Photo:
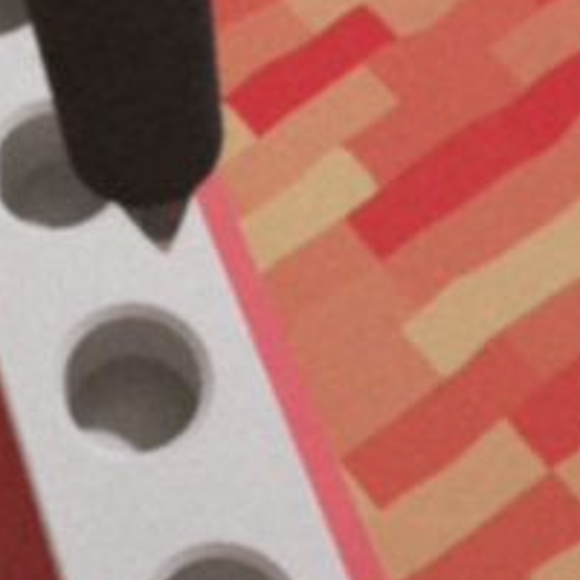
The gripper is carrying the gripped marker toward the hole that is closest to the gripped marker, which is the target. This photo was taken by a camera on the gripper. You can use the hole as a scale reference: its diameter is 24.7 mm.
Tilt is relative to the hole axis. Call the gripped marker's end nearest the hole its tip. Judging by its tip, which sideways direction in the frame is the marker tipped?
Right
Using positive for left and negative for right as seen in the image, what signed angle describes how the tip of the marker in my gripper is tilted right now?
-4°
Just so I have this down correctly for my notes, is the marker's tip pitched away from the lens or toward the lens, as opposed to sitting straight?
Toward
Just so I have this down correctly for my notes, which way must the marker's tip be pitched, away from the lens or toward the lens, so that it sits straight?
Away
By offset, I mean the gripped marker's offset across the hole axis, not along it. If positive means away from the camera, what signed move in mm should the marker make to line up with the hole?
+6.7 mm
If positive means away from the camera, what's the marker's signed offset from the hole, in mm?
-6.7 mm
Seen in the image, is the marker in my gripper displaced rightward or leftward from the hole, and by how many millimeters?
Rightward, 5.9 mm
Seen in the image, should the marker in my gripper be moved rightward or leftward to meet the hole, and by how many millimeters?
Leftward, 5.9 mm
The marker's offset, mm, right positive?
5.9 mm
